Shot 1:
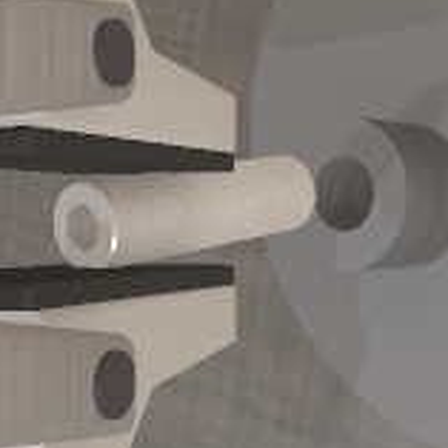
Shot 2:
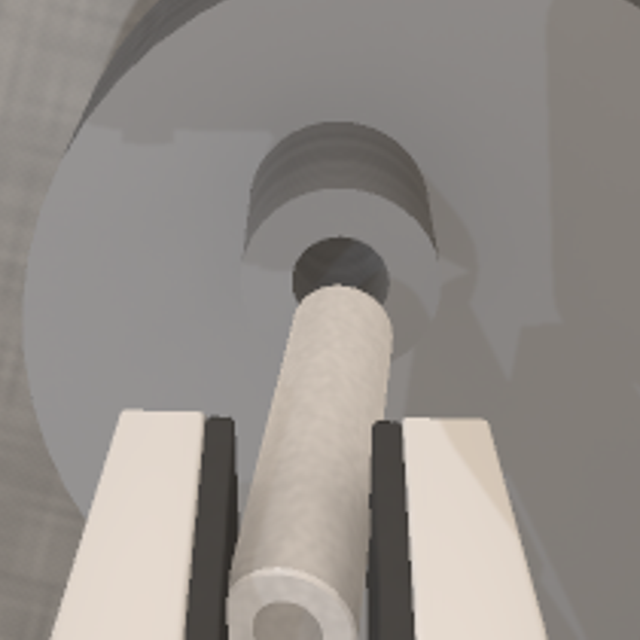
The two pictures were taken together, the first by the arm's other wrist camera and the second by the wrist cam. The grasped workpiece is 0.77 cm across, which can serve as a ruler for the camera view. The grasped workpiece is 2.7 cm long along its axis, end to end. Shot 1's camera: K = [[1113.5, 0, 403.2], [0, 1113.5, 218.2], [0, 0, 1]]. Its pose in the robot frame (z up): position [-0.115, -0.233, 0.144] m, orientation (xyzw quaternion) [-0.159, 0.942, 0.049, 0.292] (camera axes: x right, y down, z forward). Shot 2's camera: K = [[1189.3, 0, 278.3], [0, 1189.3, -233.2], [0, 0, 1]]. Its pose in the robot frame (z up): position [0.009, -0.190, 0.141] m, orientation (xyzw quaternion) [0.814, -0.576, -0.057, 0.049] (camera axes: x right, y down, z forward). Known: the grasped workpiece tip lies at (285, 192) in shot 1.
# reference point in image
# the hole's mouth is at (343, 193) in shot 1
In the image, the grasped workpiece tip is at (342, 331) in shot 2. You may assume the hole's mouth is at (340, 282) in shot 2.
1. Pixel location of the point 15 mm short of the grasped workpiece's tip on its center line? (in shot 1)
(181, 210)
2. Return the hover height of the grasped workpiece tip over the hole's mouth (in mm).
8 mm
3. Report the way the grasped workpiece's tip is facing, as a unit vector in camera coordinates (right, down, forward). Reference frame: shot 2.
[0.17, -0.16, 0.97]
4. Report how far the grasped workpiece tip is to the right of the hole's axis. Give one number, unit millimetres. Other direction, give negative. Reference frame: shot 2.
0
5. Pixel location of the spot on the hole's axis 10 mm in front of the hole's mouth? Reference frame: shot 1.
(282, 191)
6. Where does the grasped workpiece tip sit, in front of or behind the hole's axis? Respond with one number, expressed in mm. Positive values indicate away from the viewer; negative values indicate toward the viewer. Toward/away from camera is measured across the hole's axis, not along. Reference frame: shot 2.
-1
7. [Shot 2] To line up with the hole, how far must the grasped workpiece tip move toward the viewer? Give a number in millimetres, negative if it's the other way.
-1
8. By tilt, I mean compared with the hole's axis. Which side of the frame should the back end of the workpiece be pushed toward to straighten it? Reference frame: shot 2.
Right
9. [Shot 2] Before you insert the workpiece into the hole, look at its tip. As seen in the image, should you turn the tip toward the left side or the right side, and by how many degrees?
The left side, 7 degrees
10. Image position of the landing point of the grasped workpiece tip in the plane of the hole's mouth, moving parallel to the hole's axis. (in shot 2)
(340, 270)
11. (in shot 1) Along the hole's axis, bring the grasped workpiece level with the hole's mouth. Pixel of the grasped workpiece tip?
(335, 193)
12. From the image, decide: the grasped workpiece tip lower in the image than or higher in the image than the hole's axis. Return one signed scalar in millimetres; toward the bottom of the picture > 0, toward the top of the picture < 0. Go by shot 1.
0
